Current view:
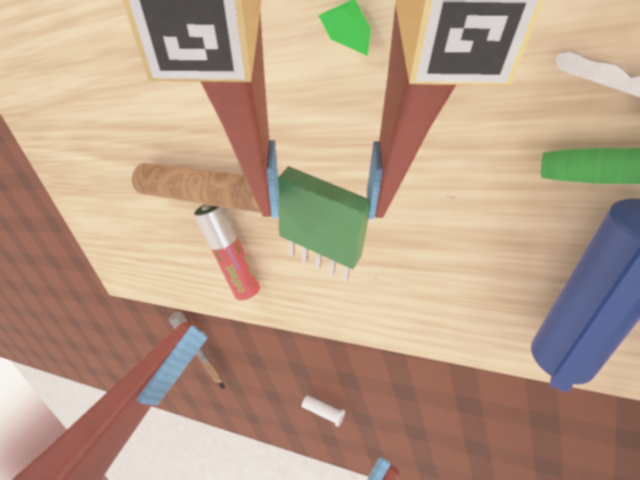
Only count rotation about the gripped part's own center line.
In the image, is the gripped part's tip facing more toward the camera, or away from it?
away
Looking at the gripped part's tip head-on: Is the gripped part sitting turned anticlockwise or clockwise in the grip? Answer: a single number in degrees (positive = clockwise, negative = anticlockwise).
-28
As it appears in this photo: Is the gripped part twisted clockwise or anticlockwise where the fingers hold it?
clockwise
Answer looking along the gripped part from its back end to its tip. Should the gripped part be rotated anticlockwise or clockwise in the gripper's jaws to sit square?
anticlockwise
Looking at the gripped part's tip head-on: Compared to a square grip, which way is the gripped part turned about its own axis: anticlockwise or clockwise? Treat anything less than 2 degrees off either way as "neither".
anticlockwise
